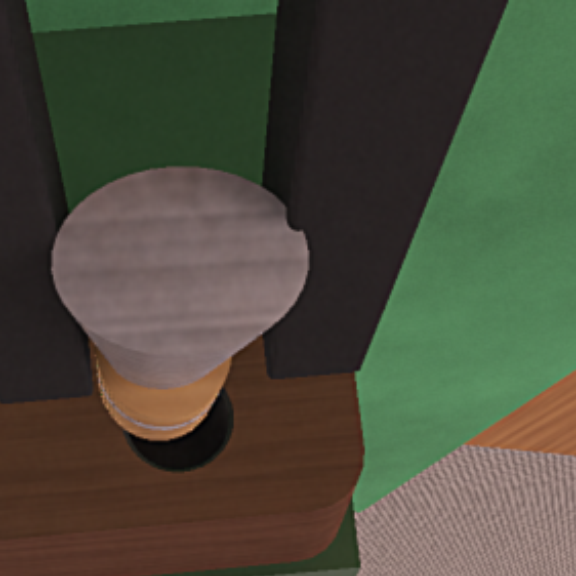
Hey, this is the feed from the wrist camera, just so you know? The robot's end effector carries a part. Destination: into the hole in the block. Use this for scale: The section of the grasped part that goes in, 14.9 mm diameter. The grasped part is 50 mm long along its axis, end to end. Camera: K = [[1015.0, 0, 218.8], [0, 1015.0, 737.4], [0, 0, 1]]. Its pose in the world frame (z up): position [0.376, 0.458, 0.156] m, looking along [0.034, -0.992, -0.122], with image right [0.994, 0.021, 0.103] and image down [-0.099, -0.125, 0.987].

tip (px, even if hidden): (157, 380)
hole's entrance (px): (177, 418)
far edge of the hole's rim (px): (174, 369)
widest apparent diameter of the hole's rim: 103 px
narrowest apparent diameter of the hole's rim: 97 px
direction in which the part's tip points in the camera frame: [-0.10, -0.16, 0.98]
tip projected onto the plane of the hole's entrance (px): (164, 454)
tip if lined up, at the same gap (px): (173, 338)
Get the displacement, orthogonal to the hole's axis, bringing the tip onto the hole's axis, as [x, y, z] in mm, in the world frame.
[2.5, 0.0, -5.5]
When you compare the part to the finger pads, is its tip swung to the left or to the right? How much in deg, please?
3° left
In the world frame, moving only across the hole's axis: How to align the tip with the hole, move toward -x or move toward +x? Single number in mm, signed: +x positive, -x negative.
2.5
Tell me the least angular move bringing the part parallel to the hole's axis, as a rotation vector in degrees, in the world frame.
[-17, 0, 3]
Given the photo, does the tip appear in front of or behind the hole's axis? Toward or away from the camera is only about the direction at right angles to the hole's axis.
in front
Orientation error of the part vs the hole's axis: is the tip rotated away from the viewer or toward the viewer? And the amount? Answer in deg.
17° away
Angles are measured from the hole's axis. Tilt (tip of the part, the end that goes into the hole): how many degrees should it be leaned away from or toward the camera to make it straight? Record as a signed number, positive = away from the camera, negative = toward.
-17°
